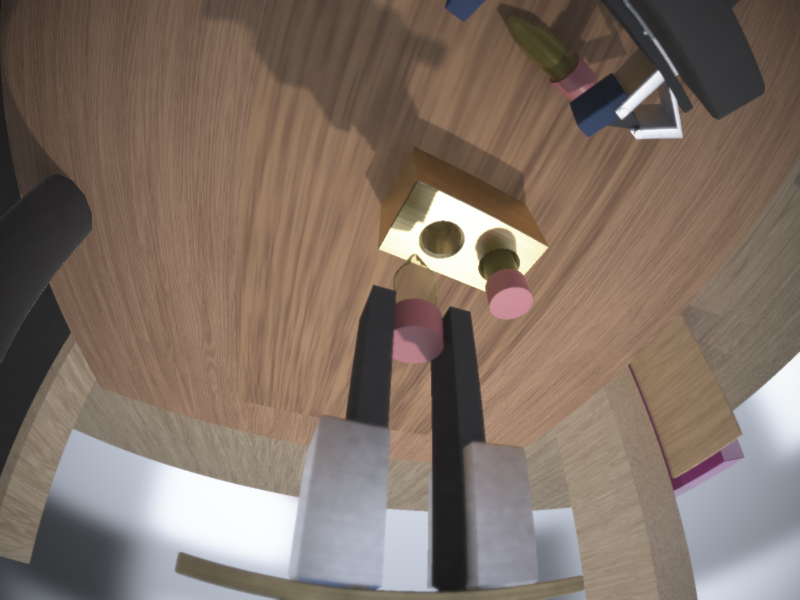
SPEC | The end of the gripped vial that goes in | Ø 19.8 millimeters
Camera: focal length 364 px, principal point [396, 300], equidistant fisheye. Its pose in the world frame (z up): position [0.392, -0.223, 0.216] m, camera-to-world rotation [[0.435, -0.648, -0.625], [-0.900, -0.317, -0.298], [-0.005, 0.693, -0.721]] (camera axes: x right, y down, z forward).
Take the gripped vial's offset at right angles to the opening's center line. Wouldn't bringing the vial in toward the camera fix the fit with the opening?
No
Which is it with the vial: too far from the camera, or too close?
Too close to the camera, 2.4 mm.
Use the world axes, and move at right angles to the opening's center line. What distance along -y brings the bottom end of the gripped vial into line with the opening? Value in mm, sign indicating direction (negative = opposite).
+14.1
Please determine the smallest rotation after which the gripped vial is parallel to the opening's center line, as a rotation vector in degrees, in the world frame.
[2, 1, 0]
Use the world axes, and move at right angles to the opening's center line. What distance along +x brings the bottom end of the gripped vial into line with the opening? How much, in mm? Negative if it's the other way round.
+6.7
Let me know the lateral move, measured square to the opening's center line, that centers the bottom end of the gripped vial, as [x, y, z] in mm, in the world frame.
[6.7, -14.1, 0.0]
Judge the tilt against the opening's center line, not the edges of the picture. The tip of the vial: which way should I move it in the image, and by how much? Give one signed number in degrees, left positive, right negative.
2.1°
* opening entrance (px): [441, 240]
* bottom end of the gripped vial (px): [414, 257]
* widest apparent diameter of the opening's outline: 40 px
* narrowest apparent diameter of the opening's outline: 33 px
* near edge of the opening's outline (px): [440, 223]
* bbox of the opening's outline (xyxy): [422, 223, 461, 256]
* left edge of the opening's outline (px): [422, 242]
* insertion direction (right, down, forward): [0.01, -0.69, 0.72]
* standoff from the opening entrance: 16.1 mm
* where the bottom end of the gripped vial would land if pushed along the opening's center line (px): [413, 239]
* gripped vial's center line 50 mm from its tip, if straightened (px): [418, 331]
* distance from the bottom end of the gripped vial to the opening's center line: 15.6 mm
